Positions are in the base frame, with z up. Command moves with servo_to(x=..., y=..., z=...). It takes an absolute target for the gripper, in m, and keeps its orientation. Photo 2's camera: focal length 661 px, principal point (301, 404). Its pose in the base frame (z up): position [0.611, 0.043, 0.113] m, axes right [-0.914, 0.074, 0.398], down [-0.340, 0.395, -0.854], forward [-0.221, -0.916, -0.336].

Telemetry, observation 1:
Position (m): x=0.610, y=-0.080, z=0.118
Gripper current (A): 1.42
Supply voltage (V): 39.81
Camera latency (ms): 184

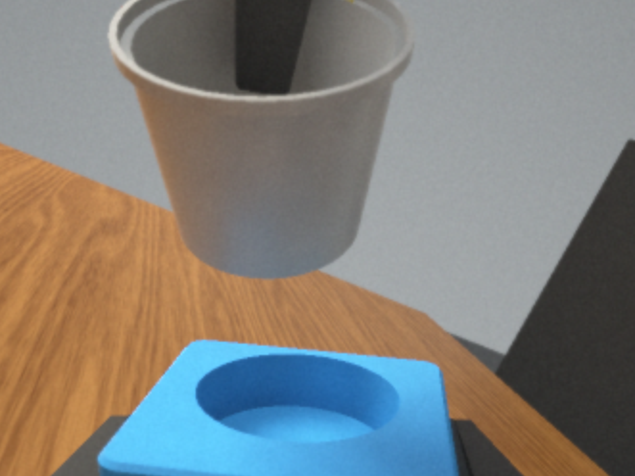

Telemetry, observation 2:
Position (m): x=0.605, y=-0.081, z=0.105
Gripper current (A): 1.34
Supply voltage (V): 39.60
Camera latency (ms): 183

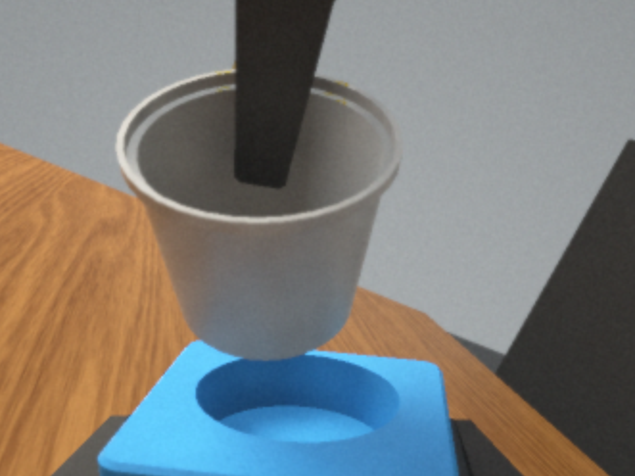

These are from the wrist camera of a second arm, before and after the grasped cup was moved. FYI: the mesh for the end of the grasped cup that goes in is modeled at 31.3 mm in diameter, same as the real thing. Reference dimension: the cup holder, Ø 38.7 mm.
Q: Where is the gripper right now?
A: x=0.605, y=-0.081, z=0.105

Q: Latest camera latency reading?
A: 183 ms

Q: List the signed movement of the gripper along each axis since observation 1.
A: x=-0.005, y=-0.001, z=-0.013
